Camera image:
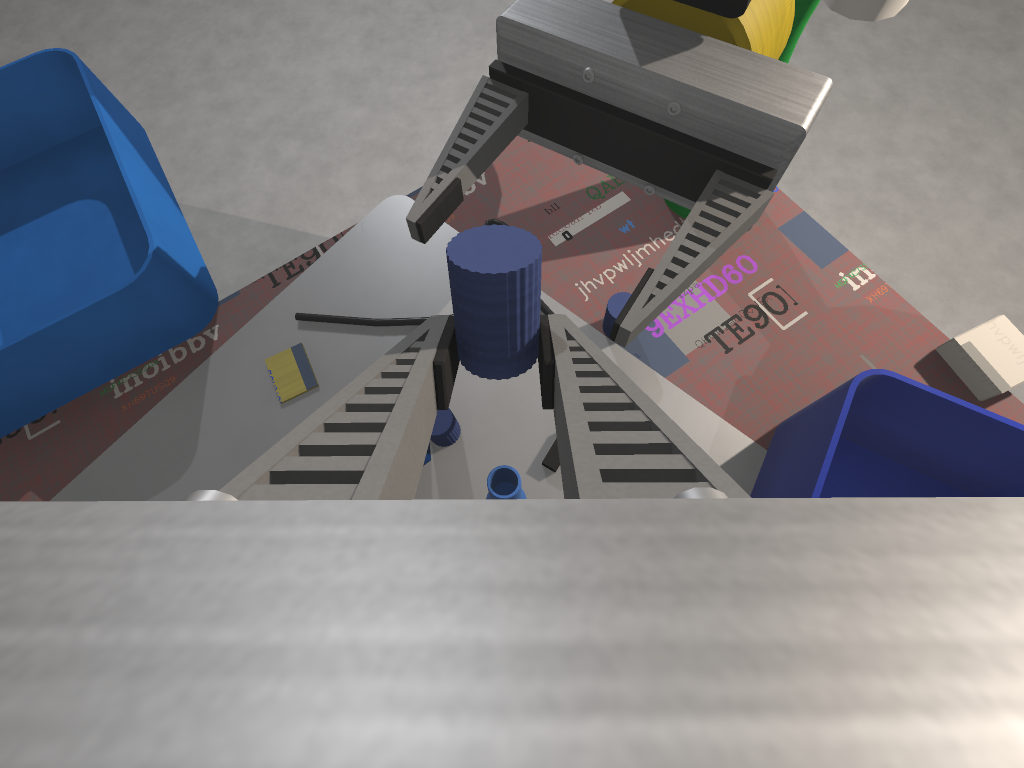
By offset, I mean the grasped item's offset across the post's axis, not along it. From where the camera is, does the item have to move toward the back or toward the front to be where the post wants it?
front

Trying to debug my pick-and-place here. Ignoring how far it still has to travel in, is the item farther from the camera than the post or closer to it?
Farther

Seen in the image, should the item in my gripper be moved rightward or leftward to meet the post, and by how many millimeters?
Leftward, 2 mm

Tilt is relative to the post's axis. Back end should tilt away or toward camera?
toward

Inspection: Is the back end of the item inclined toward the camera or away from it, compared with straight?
The back end is inclined 18° away from the camera.

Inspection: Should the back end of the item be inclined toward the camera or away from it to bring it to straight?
The back end should be inclined 18° toward the camera.

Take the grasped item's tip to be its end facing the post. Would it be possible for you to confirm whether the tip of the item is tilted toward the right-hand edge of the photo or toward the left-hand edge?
It is tilted toward the left-hand edge.

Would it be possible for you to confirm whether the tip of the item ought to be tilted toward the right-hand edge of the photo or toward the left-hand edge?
It ought to be tilted toward the right-hand edge.

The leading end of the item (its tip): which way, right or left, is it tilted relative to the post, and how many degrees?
Left, 2°
